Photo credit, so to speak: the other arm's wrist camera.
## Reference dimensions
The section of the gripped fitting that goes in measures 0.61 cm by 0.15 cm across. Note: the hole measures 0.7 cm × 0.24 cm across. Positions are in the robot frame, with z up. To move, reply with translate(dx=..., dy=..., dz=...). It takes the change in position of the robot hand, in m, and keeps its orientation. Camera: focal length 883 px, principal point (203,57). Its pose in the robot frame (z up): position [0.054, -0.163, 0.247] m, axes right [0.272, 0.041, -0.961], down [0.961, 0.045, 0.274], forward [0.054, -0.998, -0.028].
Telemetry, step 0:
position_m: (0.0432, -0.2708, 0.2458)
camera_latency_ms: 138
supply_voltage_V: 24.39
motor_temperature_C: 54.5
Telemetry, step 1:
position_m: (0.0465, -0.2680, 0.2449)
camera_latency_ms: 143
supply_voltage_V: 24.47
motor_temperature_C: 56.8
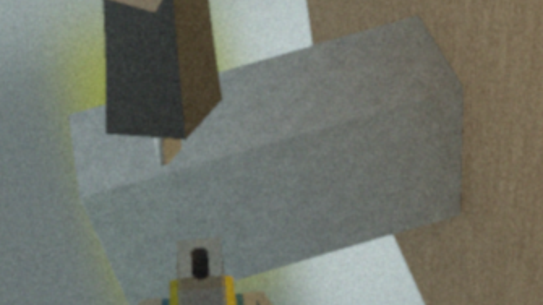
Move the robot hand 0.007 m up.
translate(dx=0.0000, dy=0.0000, dz=0.0070)

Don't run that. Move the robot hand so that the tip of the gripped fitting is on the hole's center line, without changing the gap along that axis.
translate(dx=0.0007, dy=0.0001, dz=-0.0029)

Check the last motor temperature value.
56.8 C

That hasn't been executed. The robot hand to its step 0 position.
translate(dx=-0.0033, dy=-0.0028, dz=0.0009)
